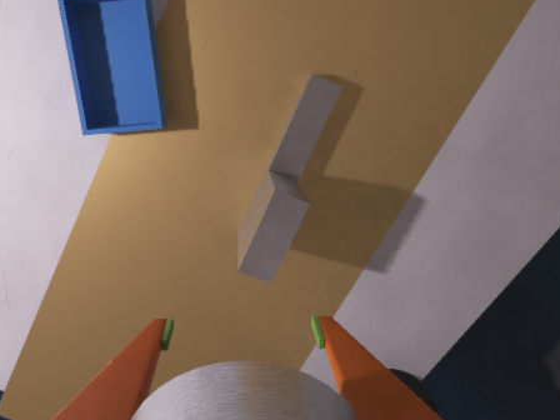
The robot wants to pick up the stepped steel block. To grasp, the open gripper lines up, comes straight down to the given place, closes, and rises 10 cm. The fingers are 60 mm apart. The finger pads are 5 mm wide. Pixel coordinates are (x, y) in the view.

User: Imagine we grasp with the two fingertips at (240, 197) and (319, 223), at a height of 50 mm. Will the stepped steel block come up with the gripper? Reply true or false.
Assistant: true
